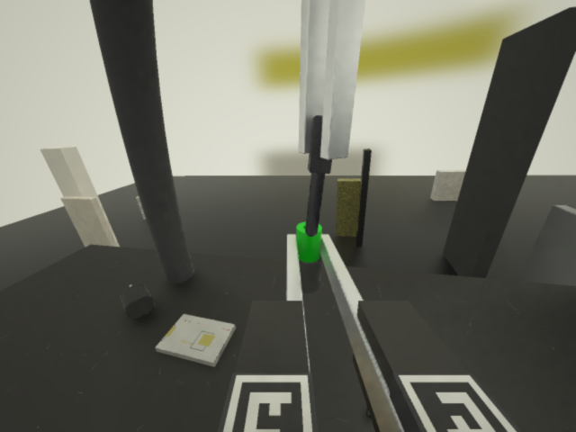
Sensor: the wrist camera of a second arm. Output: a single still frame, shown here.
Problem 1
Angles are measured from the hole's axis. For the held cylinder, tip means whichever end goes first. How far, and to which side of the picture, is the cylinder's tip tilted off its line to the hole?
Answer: 4° to the left
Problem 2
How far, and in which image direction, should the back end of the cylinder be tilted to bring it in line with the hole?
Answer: 4° to the left
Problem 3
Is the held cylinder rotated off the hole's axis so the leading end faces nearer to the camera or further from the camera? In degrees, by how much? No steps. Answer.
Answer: 5° nearer
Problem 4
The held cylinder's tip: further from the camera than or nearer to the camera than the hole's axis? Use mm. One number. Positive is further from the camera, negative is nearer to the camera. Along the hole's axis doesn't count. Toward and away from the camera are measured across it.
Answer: -15.1
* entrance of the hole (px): (309, 227)
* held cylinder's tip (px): (310, 236)
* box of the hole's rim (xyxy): [303, 224, 315, 230]
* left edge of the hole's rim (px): (303, 227)
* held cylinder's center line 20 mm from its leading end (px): (314, 203)
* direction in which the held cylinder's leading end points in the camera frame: [-0.07, 0.94, 0.33]
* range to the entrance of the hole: 14.3 cm
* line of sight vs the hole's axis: 63°
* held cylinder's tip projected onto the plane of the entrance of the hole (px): (310, 239)
